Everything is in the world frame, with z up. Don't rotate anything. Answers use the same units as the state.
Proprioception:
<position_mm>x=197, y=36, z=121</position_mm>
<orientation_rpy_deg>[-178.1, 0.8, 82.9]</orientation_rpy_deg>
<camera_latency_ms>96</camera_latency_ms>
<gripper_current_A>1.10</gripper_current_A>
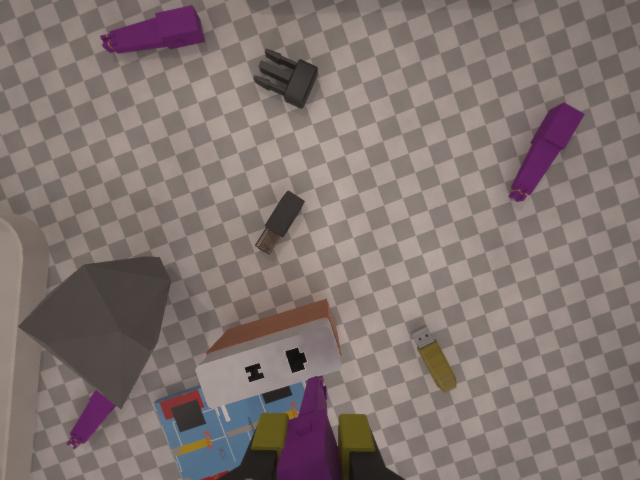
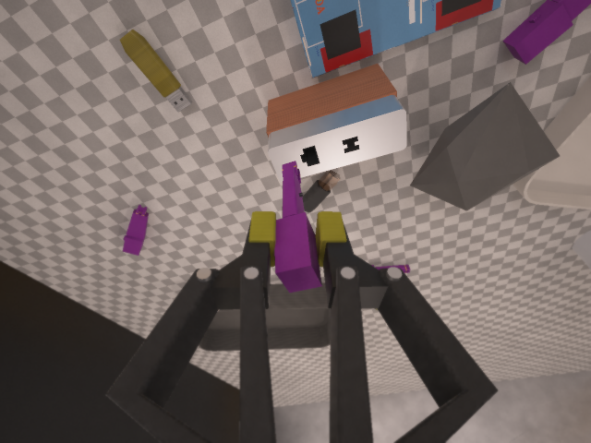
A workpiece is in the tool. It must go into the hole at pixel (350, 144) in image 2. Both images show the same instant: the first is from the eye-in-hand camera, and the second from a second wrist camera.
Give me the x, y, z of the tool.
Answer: x=197, y=36, z=121
